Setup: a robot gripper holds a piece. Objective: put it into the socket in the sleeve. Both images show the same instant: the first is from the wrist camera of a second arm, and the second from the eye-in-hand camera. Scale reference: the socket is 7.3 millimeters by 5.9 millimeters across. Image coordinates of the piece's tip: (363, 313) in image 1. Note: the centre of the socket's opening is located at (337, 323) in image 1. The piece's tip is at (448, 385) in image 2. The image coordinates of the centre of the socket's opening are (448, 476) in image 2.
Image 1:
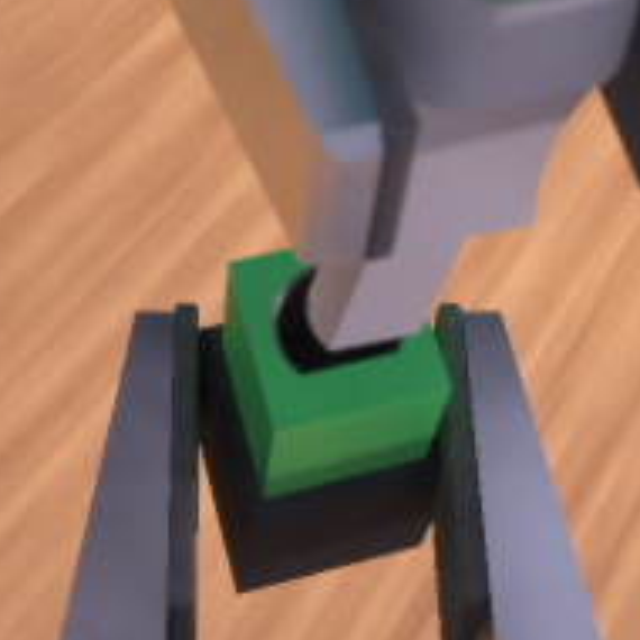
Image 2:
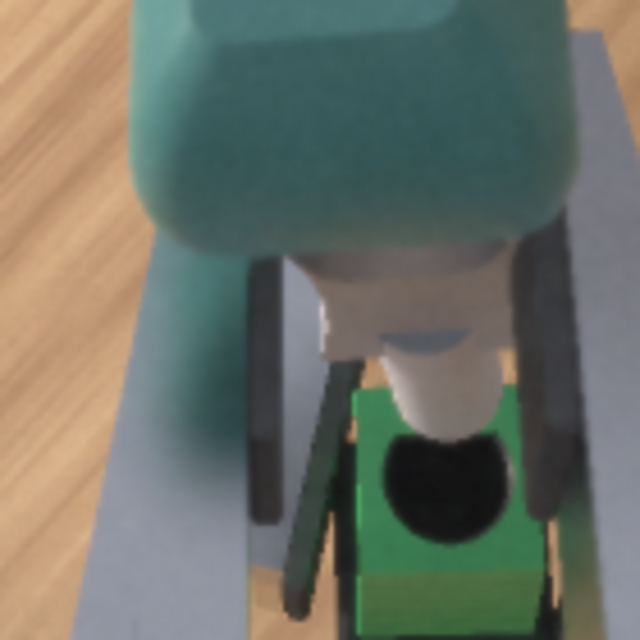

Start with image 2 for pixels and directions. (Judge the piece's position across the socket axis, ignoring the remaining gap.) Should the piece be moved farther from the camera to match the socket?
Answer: No
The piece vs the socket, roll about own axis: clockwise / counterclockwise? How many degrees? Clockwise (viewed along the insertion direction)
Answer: 0 degrees
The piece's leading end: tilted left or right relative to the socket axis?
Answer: right
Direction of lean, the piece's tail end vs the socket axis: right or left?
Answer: left
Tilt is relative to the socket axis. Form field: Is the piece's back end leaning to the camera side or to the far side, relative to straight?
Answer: The back end leans 3° to the camera side.
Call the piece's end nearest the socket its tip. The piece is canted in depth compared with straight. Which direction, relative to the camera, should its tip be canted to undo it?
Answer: Toward the camera
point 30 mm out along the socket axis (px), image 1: (392, 76)
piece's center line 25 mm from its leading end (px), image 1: (473, 65)
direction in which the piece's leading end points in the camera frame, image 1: [-0.15, 0.61, 0.78]
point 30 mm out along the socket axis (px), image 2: (464, 275)
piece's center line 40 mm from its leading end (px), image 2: (371, 99)
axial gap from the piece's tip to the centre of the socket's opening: 7.8 mm
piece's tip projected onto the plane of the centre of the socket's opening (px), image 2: (445, 432)
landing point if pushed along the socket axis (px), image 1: (350, 364)
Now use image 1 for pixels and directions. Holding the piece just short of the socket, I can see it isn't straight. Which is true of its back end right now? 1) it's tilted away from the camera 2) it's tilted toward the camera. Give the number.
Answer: 1
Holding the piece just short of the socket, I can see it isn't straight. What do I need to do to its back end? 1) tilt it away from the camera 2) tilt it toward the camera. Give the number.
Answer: 2
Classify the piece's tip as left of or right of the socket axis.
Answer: right
